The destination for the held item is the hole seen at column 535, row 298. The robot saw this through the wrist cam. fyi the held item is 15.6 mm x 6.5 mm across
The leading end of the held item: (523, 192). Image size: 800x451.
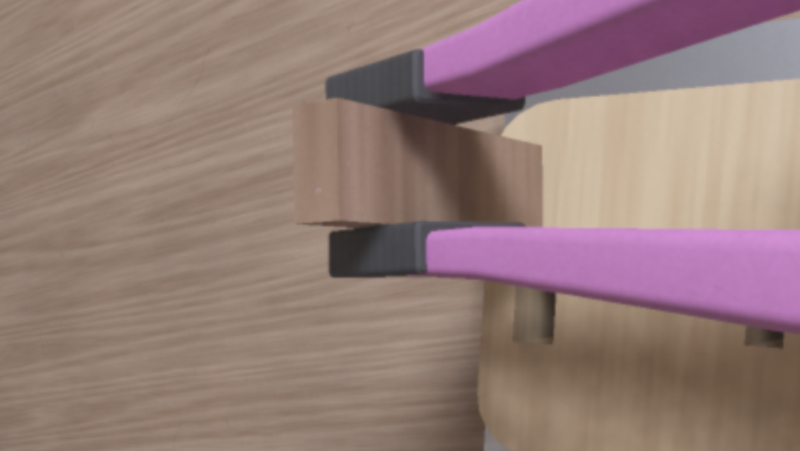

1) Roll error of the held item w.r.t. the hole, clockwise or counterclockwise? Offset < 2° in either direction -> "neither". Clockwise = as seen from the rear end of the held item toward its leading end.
Counterclockwise

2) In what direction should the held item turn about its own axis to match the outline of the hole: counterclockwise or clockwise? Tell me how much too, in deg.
4° clockwise
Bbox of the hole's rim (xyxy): [512, 253, 559, 344]
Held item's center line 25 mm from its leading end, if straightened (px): (460, 183)
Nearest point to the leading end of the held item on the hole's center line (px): (516, 299)
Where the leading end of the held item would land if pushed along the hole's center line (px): (541, 195)
